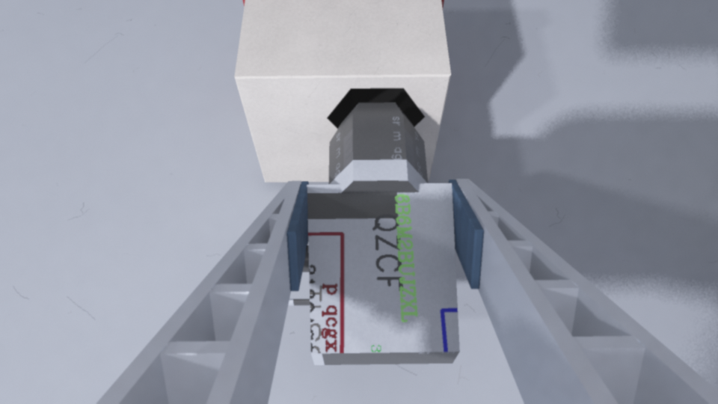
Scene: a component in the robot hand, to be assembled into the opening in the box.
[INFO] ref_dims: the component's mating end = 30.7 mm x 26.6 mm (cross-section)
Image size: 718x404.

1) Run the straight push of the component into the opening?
Yes. It's lined up and straight, so slide it straight in.
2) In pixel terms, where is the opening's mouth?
[375, 117]
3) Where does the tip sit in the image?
[376, 122]
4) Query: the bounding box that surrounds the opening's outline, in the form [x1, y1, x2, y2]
[329, 87, 422, 143]
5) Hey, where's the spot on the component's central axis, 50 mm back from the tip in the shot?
[381, 261]
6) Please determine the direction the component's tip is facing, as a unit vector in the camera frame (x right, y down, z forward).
[-0.01, -0.86, 0.50]
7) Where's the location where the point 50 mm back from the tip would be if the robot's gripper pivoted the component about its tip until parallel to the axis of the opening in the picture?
[381, 261]
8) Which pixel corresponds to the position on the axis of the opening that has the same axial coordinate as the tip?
[376, 122]
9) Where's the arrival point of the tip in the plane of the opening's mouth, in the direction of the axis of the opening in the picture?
[375, 117]
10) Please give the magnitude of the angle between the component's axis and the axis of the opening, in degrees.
0°
